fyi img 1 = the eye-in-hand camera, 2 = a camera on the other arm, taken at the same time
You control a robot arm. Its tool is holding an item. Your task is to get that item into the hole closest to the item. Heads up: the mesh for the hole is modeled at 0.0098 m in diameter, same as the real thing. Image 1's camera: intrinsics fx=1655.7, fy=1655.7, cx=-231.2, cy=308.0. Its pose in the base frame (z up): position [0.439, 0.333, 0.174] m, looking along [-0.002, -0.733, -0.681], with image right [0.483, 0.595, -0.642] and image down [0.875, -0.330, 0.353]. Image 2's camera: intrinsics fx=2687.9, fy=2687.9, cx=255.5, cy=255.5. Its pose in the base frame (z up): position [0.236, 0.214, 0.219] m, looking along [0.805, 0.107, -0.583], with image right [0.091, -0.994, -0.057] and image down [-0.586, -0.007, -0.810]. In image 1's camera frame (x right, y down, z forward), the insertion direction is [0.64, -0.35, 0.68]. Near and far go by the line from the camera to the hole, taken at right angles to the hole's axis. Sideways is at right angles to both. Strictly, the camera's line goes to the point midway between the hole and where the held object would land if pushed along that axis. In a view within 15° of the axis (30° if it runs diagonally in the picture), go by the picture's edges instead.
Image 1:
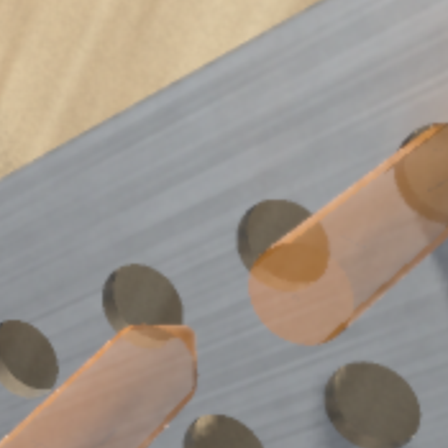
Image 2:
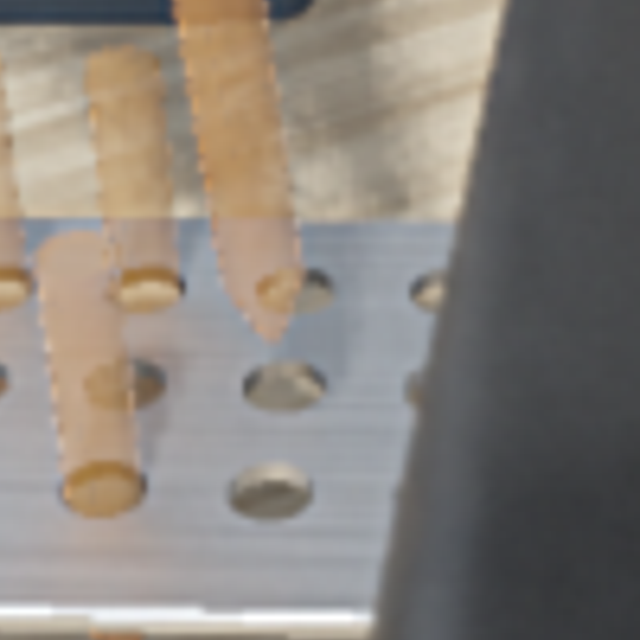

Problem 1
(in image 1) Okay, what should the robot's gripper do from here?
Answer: Tilt the item's back end 4 degrees toward the top of the picture and 4 degrees away from the viewer, pivoting on its tip. Shift the item 0.1 cm toward the top of the picture and 0.1 cm toward the viewer. Then slide it straight in.
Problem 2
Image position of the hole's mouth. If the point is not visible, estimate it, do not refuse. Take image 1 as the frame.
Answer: [282, 245]
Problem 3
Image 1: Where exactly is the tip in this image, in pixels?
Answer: [184, 335]
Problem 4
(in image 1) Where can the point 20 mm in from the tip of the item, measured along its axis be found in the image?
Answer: [92, 427]
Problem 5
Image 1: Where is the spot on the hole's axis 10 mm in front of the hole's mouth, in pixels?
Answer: [237, 279]
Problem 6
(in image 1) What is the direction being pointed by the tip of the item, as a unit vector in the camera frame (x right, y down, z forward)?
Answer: [0.57, -0.37, 0.74]
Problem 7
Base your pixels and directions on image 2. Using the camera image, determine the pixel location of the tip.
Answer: [272, 337]
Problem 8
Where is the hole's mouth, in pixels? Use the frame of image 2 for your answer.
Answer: [270, 491]
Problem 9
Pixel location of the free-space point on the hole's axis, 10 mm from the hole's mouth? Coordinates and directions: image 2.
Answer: [265, 421]
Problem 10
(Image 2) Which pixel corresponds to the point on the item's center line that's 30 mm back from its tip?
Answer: [233, 89]
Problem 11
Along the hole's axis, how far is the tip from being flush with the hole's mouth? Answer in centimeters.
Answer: 2.0 cm
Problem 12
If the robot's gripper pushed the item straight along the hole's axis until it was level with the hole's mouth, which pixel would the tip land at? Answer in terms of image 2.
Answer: [282, 483]
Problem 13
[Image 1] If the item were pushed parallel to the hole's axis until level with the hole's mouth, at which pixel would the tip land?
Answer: [279, 262]
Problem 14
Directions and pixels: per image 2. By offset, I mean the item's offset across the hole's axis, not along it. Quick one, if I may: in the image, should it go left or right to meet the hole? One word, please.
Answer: left
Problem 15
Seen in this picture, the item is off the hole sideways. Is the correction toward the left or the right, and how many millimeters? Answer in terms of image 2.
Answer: Toward the left, 1 mm
